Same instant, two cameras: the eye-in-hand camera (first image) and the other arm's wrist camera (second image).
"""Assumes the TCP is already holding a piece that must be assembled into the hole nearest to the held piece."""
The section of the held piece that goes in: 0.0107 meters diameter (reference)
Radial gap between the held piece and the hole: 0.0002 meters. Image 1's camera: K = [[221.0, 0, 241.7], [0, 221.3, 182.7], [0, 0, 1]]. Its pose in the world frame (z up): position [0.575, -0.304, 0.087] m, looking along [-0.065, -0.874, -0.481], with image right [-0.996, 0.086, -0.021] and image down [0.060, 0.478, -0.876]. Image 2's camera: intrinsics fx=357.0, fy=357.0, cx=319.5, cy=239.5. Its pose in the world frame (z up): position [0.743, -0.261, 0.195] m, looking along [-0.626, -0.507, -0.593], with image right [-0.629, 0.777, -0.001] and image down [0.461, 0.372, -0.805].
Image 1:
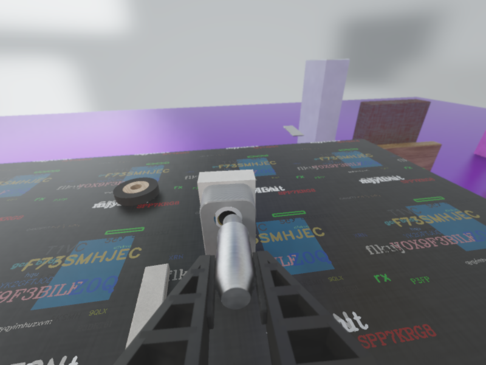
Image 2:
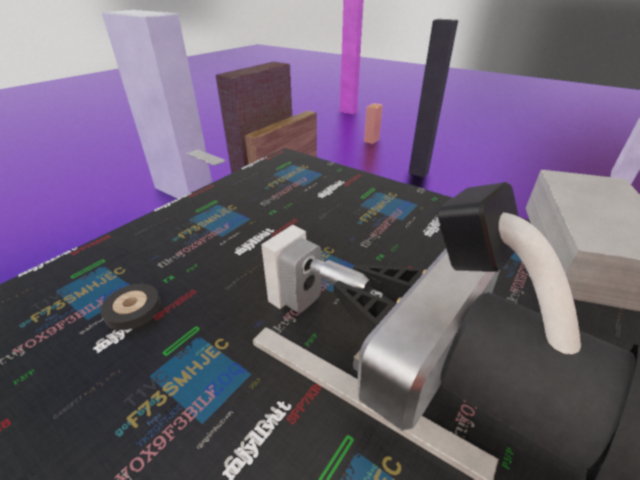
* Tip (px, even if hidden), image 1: (232, 221)
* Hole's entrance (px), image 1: (228, 218)
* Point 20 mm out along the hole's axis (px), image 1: (228, 242)
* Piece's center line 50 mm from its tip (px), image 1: (235, 293)
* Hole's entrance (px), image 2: (308, 264)
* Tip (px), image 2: (313, 264)
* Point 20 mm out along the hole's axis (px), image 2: (327, 275)
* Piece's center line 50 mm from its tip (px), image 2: (364, 286)
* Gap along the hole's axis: 2.9 mm
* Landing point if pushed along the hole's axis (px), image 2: (310, 262)
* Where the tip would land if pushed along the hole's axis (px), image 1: (232, 217)
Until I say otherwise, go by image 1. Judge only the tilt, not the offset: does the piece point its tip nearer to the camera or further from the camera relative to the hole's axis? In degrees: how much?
Further, 7 degrees
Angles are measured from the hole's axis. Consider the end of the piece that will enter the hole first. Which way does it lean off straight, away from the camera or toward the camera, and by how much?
Away from the camera, 7°
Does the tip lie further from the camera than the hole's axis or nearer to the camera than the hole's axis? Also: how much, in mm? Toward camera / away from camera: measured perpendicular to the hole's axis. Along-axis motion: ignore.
Nearer, 0.2 mm
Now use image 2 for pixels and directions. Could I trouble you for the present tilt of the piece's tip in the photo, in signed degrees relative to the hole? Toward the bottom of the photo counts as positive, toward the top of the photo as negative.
+4°
